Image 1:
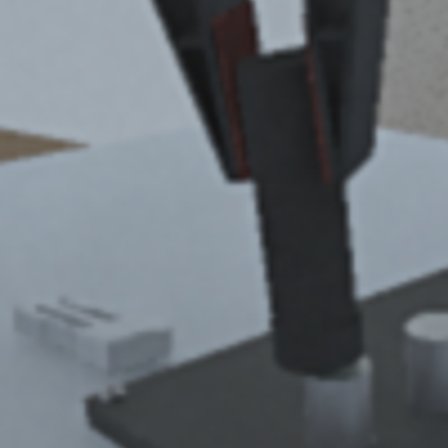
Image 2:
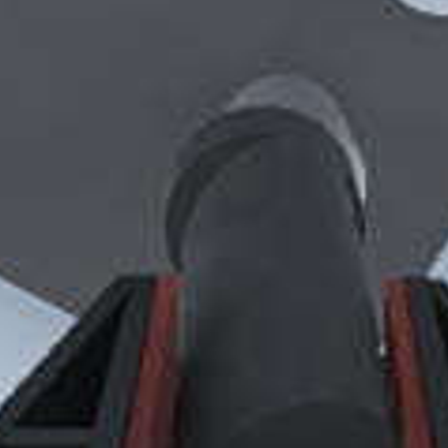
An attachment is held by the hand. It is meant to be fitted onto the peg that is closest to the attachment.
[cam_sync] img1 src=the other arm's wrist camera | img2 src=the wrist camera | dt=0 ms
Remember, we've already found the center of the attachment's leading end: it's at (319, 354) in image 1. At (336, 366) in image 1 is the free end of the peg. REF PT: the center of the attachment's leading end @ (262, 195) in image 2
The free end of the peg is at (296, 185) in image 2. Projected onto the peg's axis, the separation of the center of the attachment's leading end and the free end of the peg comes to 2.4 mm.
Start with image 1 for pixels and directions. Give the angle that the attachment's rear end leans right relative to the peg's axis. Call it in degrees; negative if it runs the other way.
-3

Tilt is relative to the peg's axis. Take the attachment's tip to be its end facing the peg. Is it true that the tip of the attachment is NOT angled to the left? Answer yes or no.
yes

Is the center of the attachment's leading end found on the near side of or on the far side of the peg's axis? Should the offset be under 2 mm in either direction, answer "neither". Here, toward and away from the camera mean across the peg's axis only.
neither

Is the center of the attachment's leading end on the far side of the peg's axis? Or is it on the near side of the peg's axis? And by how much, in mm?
1 mm to the far side

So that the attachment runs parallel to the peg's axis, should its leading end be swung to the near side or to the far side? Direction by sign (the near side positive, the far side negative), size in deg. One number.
+1
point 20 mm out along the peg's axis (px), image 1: (332, 283)
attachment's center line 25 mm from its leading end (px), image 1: (307, 250)
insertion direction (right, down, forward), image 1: [0.03, 0.85, 0.53]
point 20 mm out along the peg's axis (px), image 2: (314, 250)
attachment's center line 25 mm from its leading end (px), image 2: (269, 290)
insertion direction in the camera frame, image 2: [-0.08, -0.18, 0.98]
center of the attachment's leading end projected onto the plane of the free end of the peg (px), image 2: (261, 188)
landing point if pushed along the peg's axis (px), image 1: (320, 364)

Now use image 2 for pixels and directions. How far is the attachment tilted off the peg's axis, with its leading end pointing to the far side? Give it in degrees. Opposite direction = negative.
-1
